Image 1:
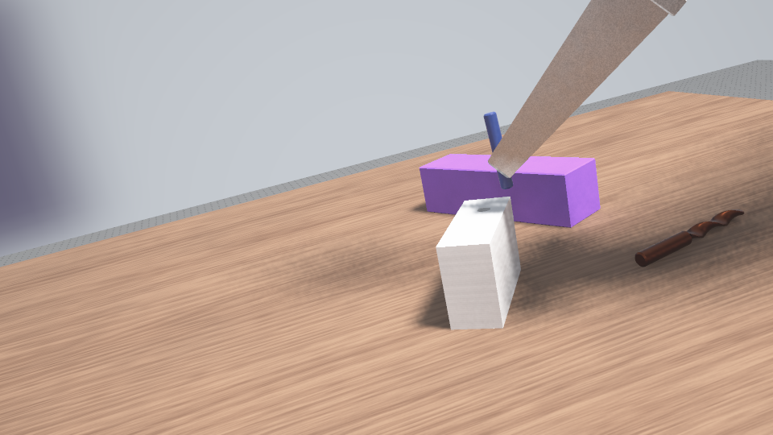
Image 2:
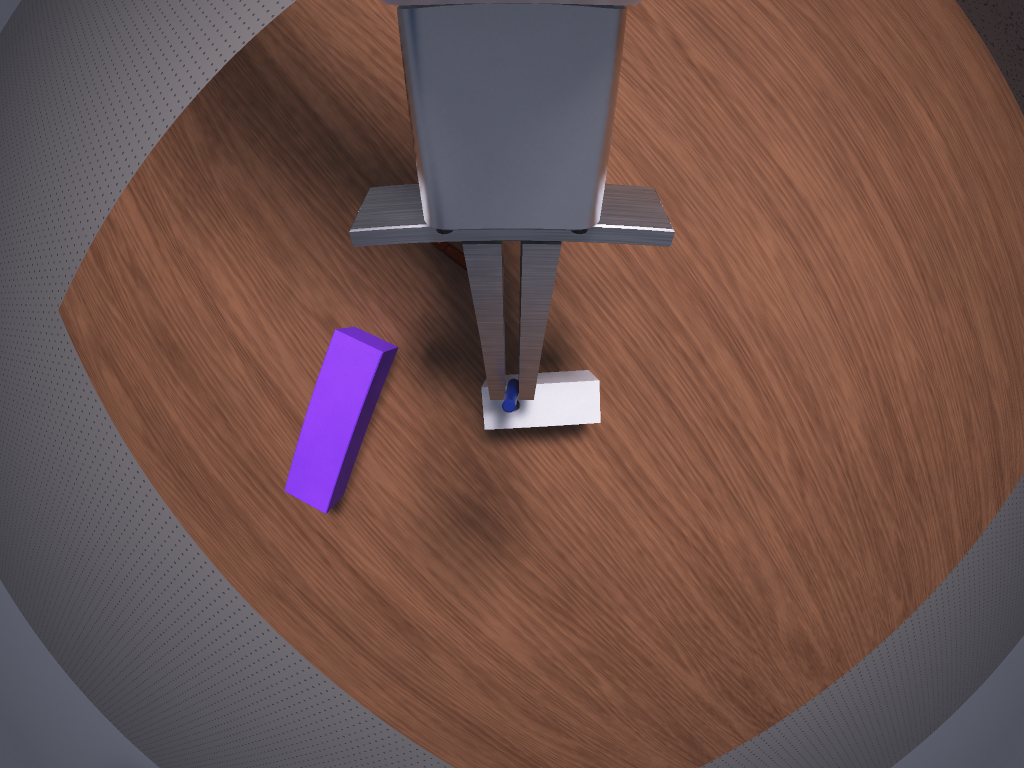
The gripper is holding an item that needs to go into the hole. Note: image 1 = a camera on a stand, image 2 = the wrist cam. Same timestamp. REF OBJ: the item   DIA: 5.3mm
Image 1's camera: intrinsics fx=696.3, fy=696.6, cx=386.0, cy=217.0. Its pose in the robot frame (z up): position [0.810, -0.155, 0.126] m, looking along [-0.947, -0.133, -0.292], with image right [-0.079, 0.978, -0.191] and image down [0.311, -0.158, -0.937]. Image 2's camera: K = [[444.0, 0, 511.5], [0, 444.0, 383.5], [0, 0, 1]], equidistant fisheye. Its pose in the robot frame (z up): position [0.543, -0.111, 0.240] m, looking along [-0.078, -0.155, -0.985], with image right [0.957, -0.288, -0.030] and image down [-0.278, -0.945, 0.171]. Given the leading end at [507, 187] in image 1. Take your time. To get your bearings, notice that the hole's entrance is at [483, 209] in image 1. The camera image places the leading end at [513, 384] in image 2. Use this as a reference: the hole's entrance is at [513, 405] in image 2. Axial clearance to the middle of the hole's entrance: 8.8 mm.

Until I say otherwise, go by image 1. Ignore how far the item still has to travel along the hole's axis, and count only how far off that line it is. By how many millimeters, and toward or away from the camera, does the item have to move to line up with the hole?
3.4 mm away from the camera.
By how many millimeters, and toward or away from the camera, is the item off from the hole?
3.4 mm toward the camera.
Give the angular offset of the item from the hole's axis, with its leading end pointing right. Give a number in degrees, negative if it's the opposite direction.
5
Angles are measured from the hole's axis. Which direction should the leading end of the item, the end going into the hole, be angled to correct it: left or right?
left
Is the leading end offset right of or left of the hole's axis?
right
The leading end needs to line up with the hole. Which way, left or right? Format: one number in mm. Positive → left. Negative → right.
11.1
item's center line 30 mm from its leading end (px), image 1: [490, 117]
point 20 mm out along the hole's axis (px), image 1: [476, 164]
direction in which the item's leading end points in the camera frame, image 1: [0.27, 0.94, 0.22]
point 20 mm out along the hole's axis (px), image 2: [512, 415]
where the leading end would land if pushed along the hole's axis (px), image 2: [514, 380]
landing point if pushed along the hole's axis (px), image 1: [510, 207]
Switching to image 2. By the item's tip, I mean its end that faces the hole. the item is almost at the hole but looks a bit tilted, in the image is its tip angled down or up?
its tip is angled up.
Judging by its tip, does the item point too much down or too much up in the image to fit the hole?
up
